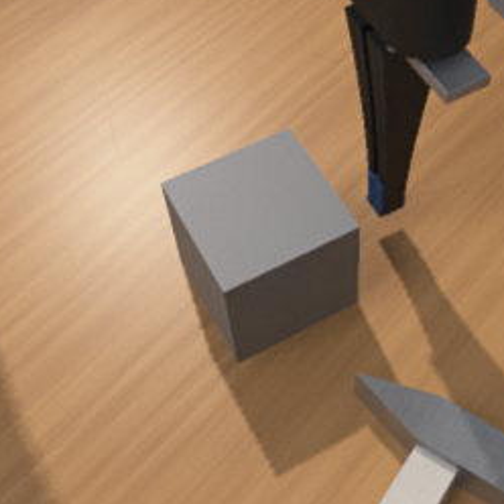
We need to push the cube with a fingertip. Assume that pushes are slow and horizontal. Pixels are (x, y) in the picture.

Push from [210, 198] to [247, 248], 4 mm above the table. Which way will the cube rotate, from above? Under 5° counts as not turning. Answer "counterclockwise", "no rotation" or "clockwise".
no rotation
